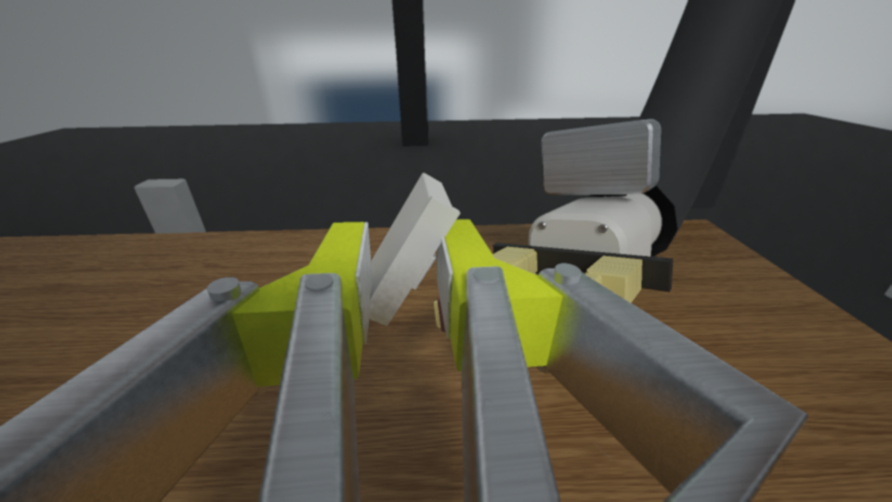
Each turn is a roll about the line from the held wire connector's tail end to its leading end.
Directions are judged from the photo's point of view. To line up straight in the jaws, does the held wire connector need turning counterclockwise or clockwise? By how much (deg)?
31 deg counterclockwise
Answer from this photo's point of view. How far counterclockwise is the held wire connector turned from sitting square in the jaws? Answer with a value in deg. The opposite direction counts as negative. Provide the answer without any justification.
-31
